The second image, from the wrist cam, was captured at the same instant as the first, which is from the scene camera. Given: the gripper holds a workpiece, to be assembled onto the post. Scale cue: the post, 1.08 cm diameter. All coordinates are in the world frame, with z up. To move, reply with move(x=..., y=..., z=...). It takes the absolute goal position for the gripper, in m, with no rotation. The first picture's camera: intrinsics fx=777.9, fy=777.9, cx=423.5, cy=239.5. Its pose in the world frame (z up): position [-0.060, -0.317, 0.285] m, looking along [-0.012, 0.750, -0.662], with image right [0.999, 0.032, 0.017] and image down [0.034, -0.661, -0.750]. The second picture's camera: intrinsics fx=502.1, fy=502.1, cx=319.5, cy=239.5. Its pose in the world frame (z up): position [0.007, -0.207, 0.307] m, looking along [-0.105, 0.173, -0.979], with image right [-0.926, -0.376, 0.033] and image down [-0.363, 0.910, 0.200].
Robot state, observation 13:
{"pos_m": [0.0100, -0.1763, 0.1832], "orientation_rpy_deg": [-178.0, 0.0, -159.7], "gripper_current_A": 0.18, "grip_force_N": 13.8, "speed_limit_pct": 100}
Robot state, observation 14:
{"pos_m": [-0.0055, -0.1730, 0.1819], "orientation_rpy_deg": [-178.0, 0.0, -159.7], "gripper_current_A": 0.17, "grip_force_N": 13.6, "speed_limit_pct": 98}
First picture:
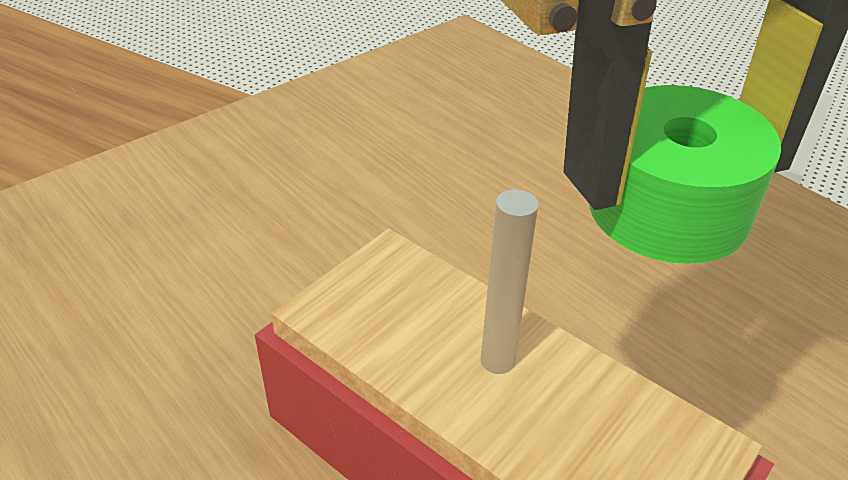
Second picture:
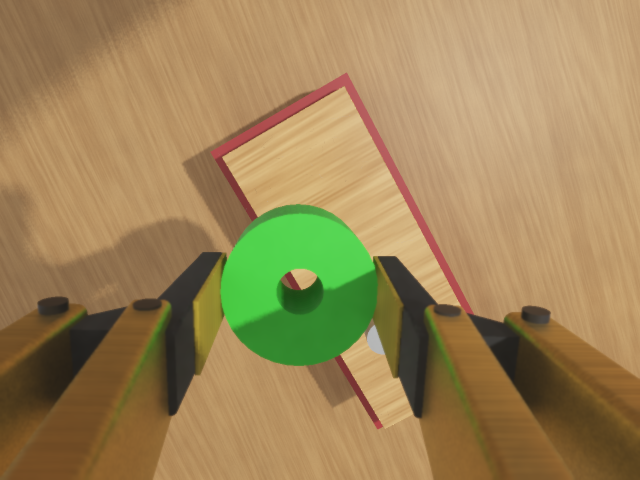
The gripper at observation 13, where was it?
[0.0100, -0.1763, 0.1832]
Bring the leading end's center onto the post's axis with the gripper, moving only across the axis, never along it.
move(x=-0.0392, y=-0.1601, z=0.1819)
